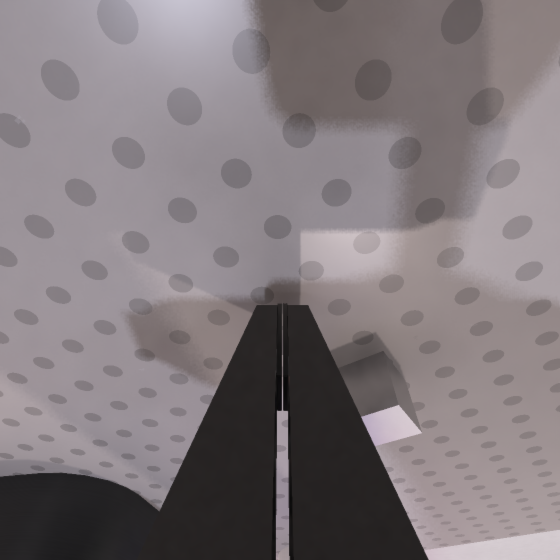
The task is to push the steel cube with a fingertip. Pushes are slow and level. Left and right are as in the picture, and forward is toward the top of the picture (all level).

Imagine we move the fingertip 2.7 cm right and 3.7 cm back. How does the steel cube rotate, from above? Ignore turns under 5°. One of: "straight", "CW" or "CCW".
CCW
